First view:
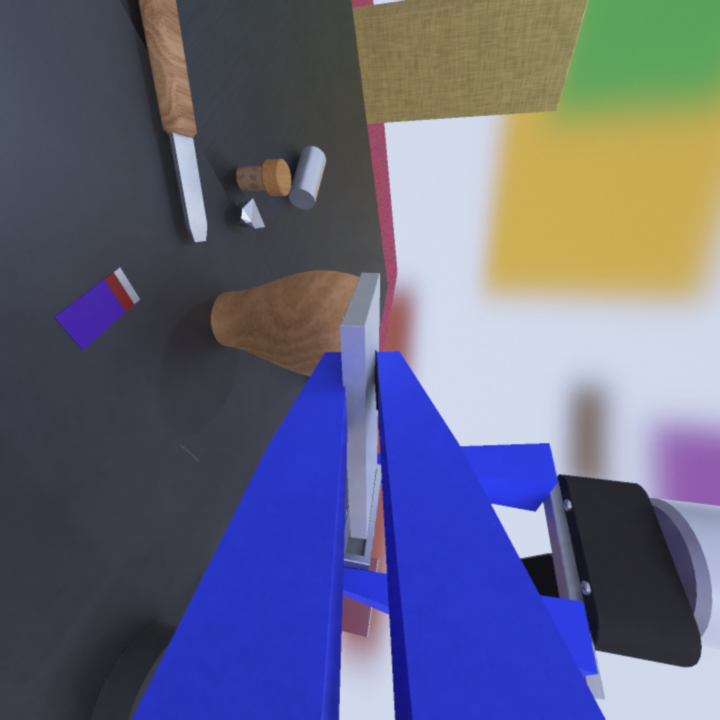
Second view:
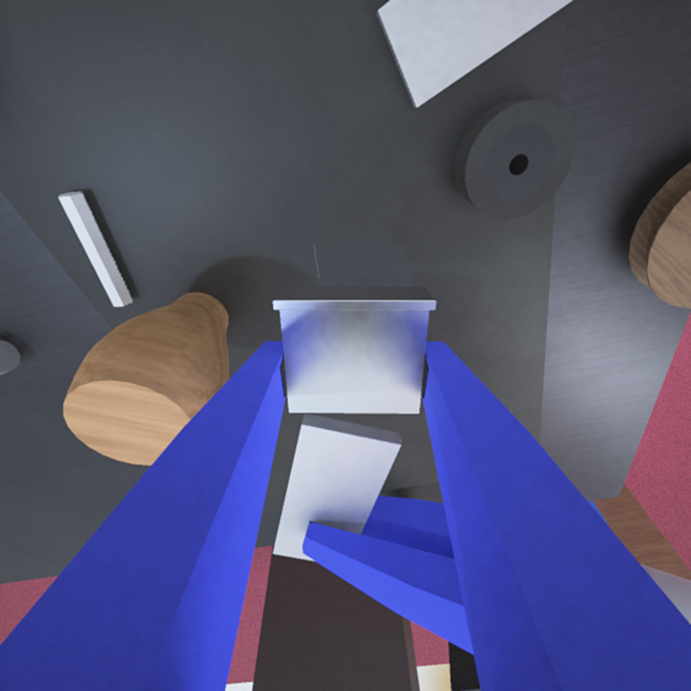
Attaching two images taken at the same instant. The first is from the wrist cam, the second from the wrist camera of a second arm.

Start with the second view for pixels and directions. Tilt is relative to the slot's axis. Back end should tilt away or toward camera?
toward
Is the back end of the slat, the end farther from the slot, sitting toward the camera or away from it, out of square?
Away from it
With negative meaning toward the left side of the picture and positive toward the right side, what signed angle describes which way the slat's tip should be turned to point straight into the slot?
-13.4°
